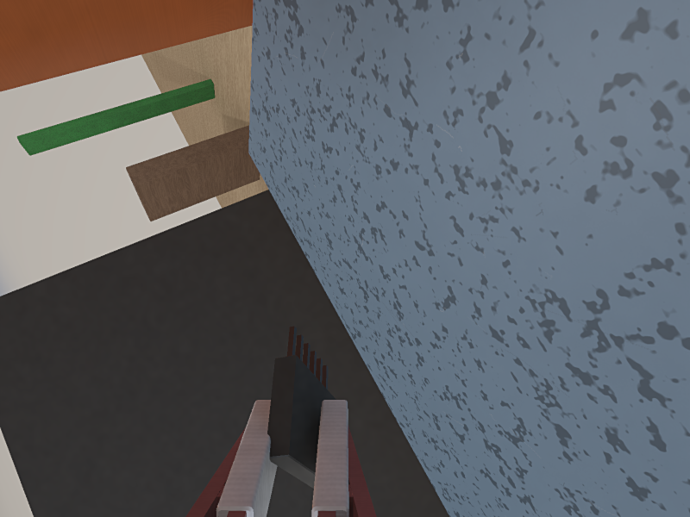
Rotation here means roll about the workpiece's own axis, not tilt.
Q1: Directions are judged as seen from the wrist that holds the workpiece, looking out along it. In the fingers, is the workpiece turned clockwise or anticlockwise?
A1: anticlockwise
